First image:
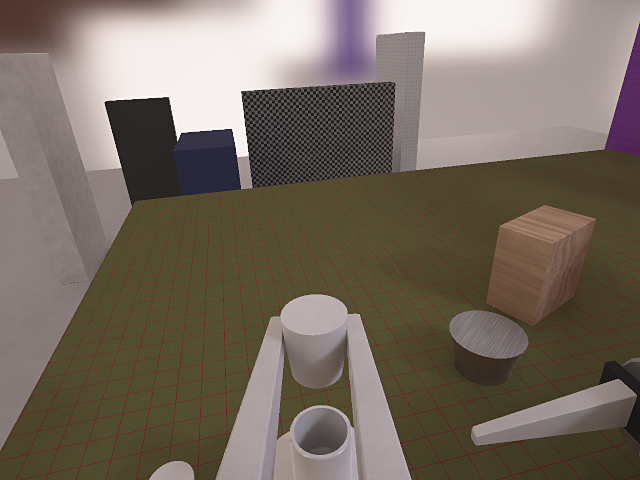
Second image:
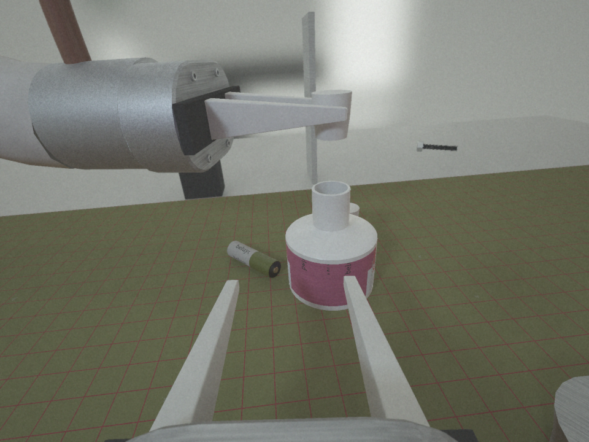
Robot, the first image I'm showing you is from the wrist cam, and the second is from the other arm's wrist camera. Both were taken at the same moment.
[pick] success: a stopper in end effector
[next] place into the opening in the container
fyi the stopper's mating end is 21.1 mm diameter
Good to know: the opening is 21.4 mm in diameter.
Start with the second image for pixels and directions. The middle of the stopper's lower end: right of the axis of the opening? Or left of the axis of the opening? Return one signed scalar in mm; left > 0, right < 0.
0.0

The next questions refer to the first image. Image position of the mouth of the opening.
[320, 429]

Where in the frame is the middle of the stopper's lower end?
[317, 368]

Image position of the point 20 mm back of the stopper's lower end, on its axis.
[314, 323]

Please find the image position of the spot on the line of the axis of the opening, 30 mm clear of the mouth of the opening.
[317, 373]

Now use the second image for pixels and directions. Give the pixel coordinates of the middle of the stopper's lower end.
[331, 136]

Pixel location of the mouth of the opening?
[330, 187]

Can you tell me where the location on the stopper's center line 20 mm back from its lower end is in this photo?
[331, 100]

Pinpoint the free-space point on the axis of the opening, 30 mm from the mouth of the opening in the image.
[331, 140]

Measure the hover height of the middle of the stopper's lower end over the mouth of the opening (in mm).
32.2 mm

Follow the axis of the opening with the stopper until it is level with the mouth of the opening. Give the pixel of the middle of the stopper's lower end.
[331, 187]

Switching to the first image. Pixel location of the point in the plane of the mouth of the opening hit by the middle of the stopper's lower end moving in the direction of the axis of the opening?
[320, 429]
